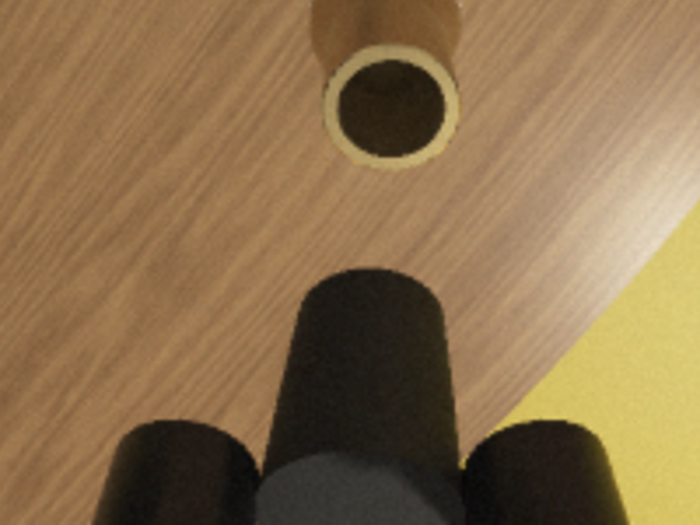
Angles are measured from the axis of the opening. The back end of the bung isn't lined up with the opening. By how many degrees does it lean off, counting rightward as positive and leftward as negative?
-3°

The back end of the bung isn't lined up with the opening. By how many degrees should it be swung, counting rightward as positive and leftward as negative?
+3°

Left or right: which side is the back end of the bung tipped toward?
Left

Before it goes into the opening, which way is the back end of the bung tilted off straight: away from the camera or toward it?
The back end is tilted 7° away from the camera.

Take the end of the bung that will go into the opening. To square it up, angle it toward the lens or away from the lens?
Away from the lens

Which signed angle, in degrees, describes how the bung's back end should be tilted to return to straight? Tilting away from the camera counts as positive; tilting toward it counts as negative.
-7°

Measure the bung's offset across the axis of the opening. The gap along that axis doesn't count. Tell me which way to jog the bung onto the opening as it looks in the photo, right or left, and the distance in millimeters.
Right, 3.5 millimeters

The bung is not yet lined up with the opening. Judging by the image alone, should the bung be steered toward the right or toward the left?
Toward the right

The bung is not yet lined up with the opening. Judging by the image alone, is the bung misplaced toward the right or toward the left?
Toward the left
